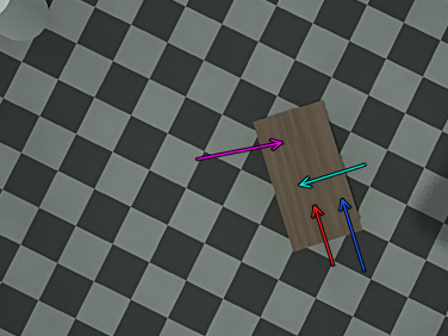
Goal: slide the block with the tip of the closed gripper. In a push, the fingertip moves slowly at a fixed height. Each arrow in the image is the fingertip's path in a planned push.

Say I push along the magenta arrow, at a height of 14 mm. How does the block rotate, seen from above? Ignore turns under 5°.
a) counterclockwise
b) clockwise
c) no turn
b
